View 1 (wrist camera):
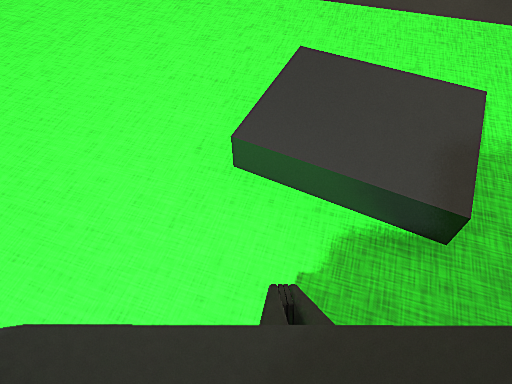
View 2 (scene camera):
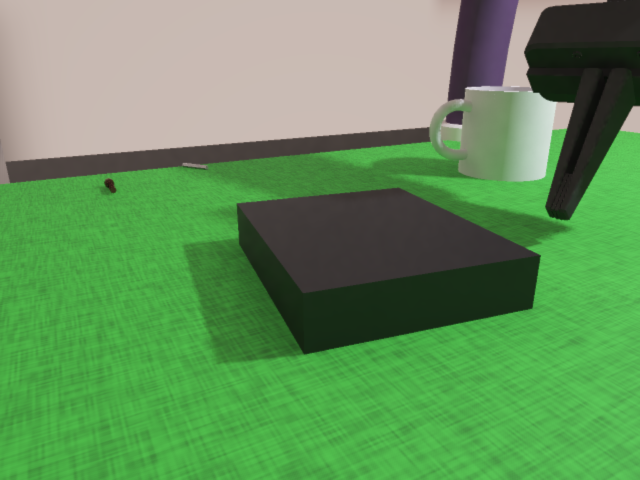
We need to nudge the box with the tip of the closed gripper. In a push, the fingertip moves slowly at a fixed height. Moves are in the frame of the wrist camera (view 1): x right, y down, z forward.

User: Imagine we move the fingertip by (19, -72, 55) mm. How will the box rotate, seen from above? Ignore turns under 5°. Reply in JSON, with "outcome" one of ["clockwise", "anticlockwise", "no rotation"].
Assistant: {"outcome": "clockwise"}

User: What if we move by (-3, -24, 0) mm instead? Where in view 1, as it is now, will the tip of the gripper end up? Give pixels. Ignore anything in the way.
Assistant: (274, 241)

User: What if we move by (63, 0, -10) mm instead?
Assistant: (447, 307)
